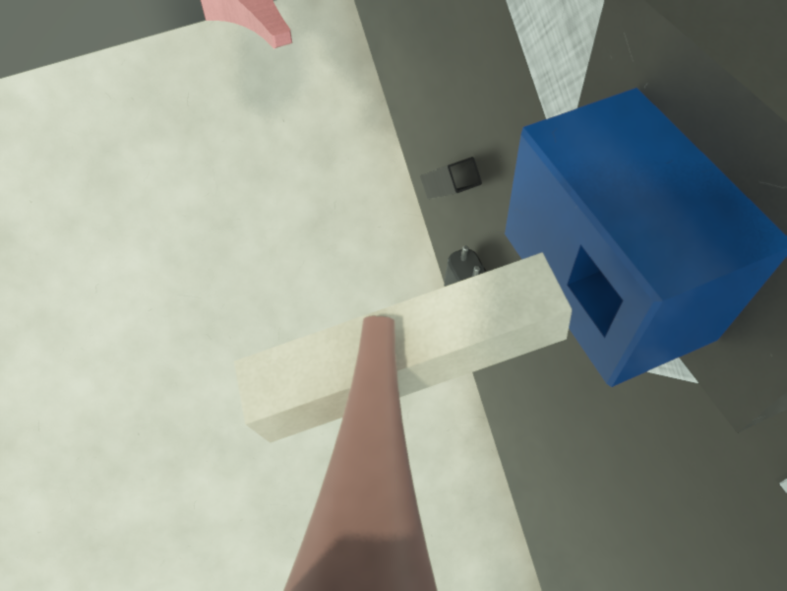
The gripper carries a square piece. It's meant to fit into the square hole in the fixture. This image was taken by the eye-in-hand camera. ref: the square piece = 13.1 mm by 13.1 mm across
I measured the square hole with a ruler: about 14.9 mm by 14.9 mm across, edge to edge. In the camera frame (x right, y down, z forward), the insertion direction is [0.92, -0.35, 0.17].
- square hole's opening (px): (592, 292)
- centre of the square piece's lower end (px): (554, 296)
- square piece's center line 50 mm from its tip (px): (312, 381)
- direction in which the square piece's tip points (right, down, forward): [0.94, -0.33, -0.01]
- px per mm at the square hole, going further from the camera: 2.3
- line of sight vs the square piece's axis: 77°
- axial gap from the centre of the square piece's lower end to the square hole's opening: 10.7 mm
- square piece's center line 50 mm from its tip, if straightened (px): (312, 394)
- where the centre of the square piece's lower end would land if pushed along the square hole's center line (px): (601, 277)

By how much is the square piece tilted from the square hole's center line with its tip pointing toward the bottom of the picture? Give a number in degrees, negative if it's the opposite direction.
3

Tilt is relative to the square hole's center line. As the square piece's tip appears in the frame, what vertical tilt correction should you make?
Tip tilted up

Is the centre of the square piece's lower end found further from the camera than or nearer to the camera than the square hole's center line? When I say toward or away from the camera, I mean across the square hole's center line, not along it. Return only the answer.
nearer

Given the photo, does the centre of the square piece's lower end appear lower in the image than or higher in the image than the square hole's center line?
higher

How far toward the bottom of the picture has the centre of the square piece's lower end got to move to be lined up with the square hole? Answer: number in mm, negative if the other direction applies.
2.0

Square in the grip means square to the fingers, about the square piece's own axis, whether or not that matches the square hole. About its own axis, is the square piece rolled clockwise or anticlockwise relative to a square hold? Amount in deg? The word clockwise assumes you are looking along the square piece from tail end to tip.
anticlockwise, 11°

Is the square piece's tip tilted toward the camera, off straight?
Yes.

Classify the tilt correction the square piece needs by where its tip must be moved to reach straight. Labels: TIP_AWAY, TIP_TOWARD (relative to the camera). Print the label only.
TIP_AWAY
